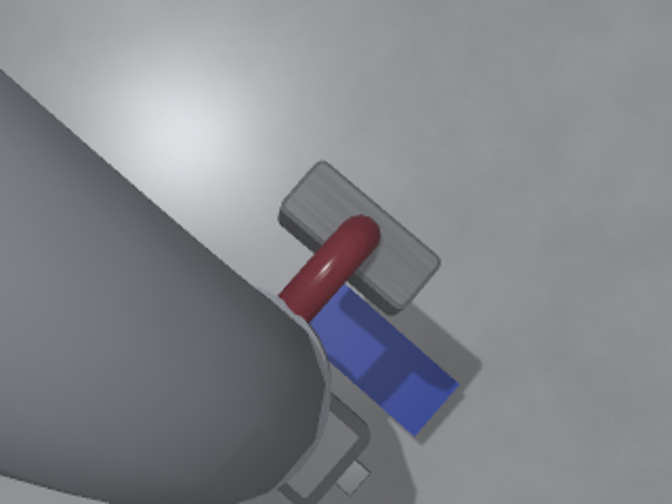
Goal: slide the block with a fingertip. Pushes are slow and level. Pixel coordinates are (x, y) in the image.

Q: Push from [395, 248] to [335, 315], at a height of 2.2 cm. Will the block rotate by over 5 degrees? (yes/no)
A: yes
